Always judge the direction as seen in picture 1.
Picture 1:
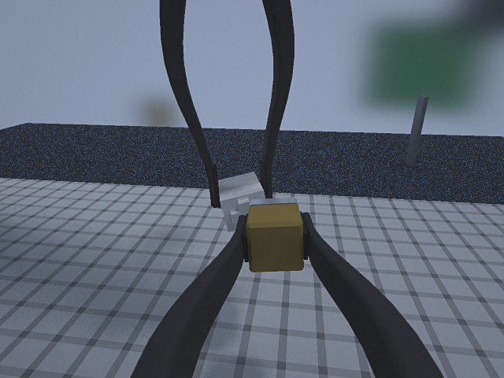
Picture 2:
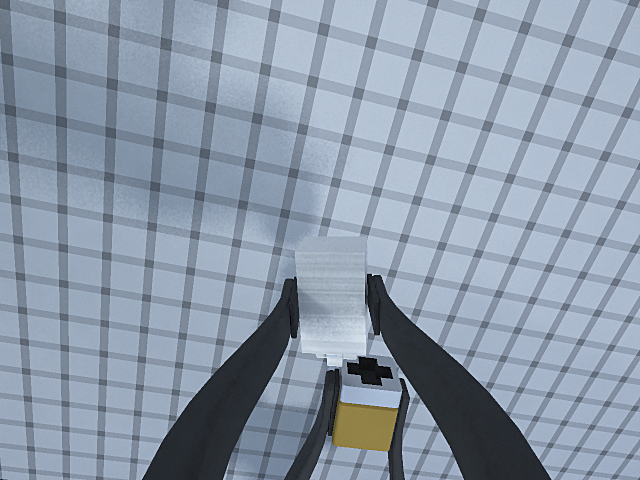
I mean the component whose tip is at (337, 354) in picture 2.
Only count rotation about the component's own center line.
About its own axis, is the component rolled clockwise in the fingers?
no
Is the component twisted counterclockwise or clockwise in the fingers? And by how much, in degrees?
counterclockwise, 8 degrees
